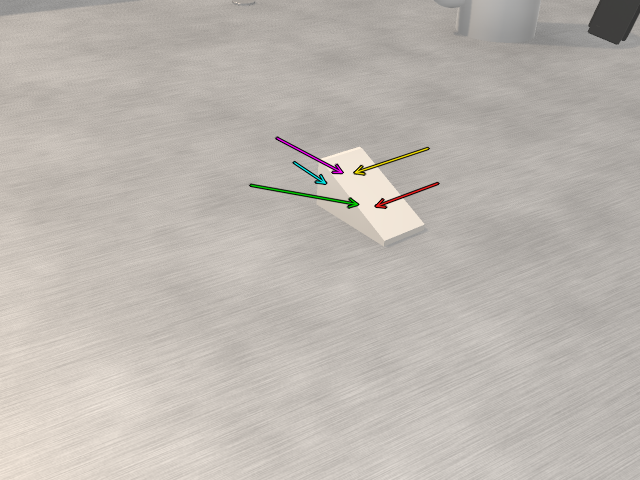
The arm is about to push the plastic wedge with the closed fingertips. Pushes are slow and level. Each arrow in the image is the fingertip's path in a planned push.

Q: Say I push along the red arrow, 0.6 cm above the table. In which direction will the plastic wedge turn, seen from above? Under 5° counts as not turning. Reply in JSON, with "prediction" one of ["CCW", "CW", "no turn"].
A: {"prediction": "CW"}

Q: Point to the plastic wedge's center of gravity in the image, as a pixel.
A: [361, 196]
